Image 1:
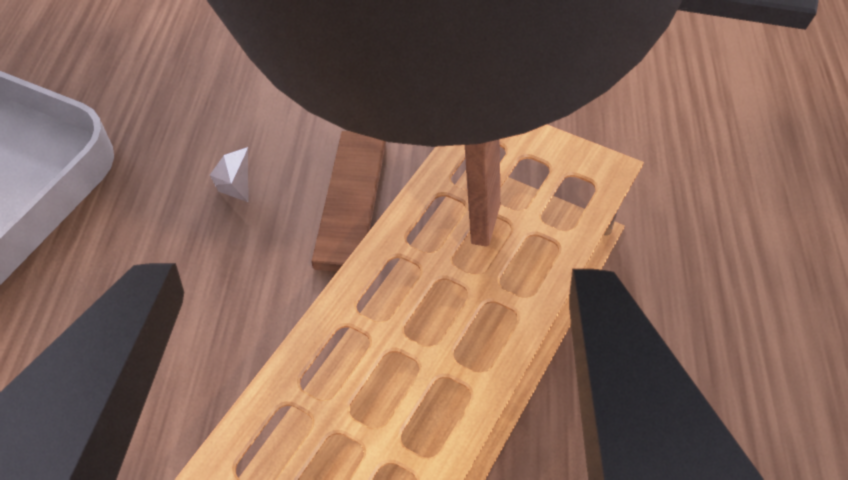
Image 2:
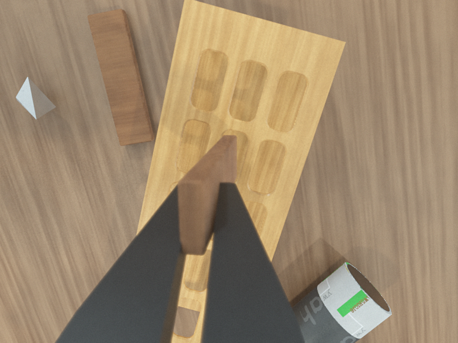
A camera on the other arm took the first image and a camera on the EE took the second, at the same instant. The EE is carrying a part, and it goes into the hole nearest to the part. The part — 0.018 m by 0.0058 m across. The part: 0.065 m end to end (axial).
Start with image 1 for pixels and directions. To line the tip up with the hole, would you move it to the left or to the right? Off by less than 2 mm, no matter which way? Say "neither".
neither

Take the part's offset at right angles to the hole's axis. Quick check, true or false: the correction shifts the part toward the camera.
True

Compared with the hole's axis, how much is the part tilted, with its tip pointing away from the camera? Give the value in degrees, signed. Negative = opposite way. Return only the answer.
-1

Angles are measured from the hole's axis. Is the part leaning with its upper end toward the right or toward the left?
Its upper end is leaning toward the left.

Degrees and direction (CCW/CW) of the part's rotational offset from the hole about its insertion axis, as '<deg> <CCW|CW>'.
15 CCW
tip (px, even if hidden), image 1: [486, 223]
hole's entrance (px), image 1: [482, 242]
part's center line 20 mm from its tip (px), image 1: [484, 179]
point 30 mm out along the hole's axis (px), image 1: [486, 178]
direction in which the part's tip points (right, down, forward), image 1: [0.09, 0.62, 0.78]
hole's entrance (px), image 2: [230, 158]
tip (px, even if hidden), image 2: [230, 156]
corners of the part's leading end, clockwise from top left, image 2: [224, 136], [235, 136], [235, 176], [224, 176]
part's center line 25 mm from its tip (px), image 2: [220, 172]
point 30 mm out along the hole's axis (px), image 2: [225, 178]
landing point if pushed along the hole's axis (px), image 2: [230, 153]
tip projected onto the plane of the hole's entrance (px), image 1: [485, 236]
